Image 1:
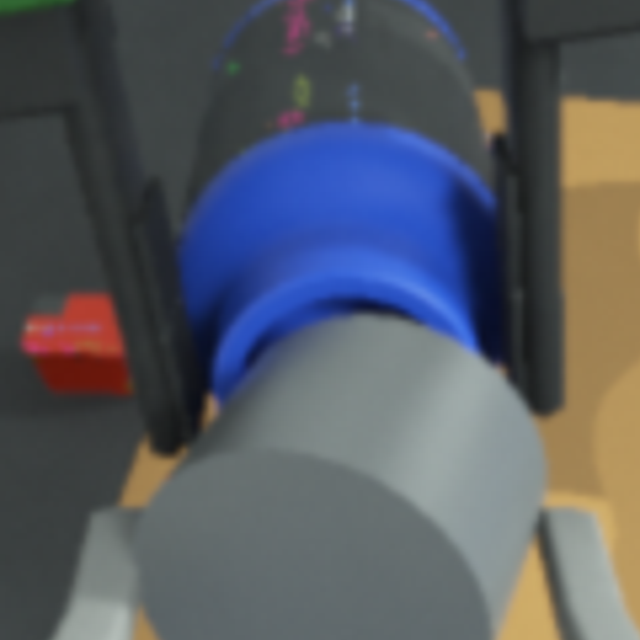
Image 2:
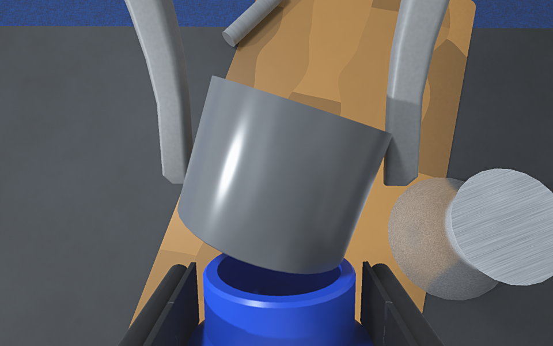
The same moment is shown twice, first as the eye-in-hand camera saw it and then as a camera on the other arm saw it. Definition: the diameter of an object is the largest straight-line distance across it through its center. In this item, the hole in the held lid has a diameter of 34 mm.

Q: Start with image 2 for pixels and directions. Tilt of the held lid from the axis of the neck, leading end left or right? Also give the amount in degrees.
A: 18° left

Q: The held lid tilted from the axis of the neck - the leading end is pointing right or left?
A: Left
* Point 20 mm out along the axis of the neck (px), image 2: (278, 173)
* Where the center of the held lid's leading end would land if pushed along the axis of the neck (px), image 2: (262, 255)
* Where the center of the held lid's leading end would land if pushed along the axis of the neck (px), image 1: (383, 430)
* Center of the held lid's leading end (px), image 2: (262, 226)
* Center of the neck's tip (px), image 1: (346, 394)

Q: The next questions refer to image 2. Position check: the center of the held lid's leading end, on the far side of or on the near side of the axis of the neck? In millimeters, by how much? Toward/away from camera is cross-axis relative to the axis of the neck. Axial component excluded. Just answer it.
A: 6 mm to the far side

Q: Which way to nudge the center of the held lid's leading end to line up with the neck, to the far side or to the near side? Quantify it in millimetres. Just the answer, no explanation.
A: 6 mm to the near side
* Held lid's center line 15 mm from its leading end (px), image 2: (282, 164)
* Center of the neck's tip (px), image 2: (279, 265)
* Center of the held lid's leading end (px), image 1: (385, 464)

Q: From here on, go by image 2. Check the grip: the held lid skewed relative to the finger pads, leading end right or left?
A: Left
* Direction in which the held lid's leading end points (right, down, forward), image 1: [0.32, -0.60, 0.73]
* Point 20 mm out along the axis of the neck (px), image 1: (348, 496)
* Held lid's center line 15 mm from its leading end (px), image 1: (345, 537)

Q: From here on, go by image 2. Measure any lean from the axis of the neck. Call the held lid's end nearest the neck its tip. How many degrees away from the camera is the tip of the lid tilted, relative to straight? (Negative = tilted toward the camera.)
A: 5°

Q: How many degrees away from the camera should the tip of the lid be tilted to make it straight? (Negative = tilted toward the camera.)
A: -5°

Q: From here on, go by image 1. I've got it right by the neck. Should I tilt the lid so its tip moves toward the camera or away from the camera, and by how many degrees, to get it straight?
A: Tip toward the camera, 3°

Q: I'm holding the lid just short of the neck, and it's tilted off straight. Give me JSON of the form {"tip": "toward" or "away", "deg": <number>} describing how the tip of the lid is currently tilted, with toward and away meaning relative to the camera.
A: {"tip": "away", "deg": 3}

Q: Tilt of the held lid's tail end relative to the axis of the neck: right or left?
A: Left
